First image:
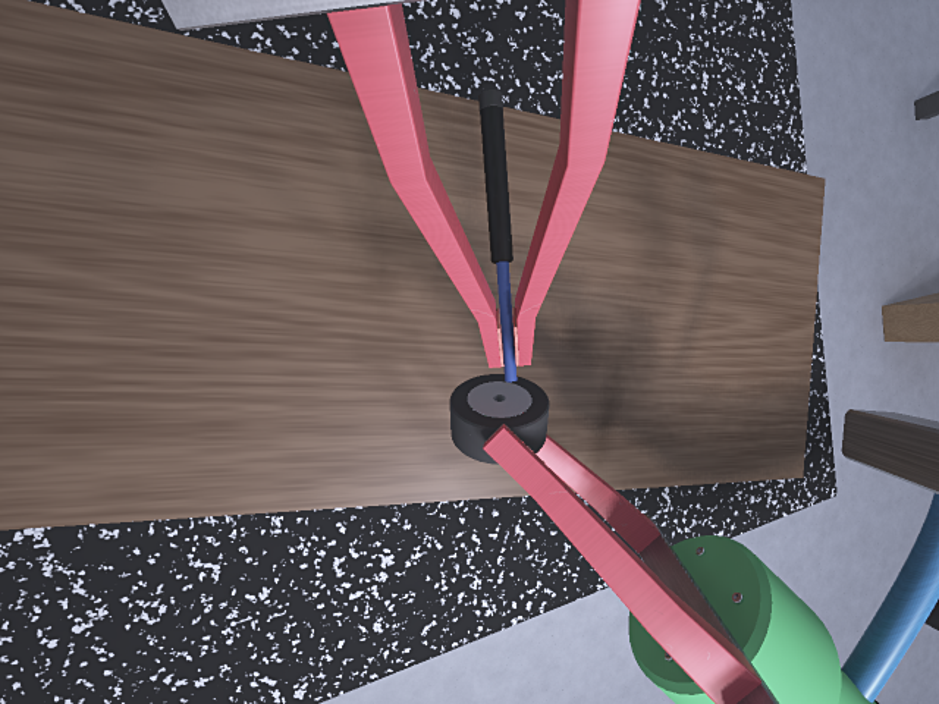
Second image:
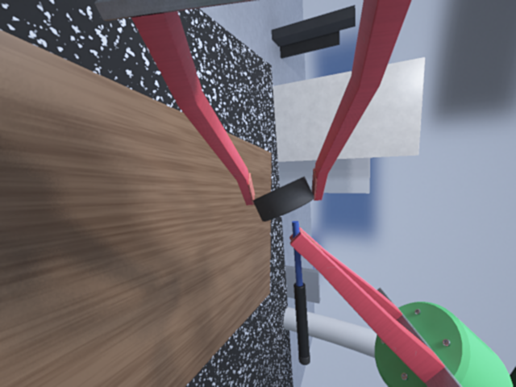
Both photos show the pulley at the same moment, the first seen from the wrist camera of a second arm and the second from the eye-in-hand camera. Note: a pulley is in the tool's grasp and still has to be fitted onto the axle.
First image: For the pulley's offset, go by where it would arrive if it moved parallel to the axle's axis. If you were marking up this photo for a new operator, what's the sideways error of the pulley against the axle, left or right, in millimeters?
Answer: Left, 5.8 mm

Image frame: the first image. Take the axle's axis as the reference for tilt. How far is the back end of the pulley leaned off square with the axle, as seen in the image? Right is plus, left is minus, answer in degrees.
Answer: -5°

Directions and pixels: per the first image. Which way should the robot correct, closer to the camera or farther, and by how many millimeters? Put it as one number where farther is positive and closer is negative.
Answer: -4.8 mm

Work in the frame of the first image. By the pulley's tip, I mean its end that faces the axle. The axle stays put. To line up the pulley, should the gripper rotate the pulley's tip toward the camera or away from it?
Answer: Rotate the tip 21° away from the camera.

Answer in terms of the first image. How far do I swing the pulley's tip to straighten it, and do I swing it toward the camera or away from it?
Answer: 21°, away from the camera
